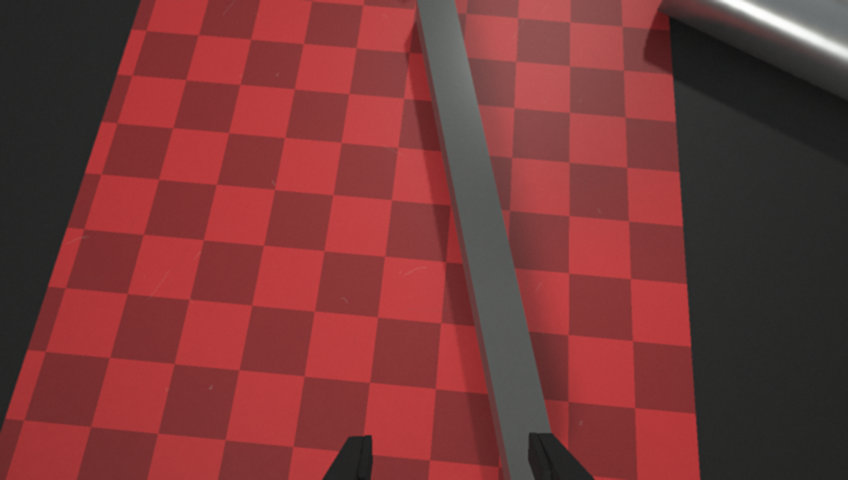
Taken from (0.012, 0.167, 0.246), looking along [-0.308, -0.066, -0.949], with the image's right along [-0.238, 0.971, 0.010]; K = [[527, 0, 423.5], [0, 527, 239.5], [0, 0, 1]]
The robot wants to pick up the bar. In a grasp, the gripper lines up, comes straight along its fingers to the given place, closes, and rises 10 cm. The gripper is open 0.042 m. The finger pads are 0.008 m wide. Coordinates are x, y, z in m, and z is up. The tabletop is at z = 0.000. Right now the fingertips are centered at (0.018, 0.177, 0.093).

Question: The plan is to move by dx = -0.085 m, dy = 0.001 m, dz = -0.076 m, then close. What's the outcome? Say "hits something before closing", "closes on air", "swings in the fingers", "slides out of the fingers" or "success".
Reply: success

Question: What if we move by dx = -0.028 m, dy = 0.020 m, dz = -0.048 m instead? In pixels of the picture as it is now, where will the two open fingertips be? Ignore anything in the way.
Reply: (455, 374) and (568, 372)
